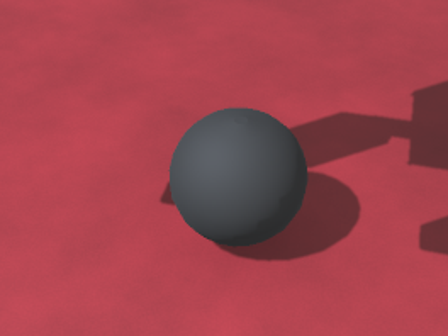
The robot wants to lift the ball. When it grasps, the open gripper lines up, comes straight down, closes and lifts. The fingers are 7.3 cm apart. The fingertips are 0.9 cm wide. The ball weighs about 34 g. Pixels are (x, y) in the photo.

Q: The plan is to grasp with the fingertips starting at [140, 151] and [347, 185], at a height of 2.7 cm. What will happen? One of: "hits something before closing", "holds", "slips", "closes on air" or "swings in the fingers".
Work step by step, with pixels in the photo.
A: Way in: clear.
The fingers overlap it by 2.0 cm from their tips.
Width at the pads: 4.5 cm
Once gripped, the pads press on it about 10° from head-on.
Weight: about 34 g
Center of mass: [237, 177], 0.1 cm horizontally from the middle of where it's gripped
The pads can hold that.
Answer: holds
